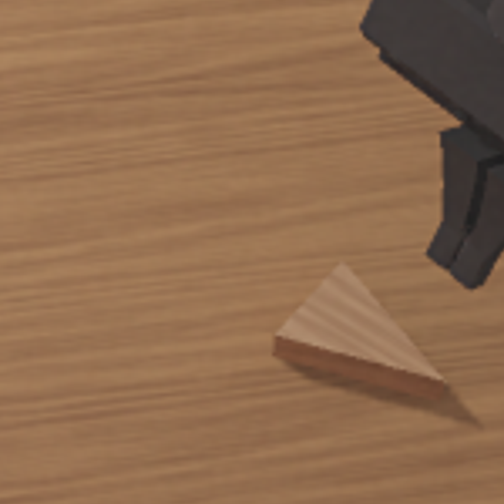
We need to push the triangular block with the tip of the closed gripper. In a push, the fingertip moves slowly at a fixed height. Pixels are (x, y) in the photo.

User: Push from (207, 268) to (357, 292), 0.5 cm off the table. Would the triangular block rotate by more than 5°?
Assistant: Yes.

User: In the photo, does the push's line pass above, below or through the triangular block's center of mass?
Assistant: Above it

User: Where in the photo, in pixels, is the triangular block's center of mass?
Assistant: (351, 335)

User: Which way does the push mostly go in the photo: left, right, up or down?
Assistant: right
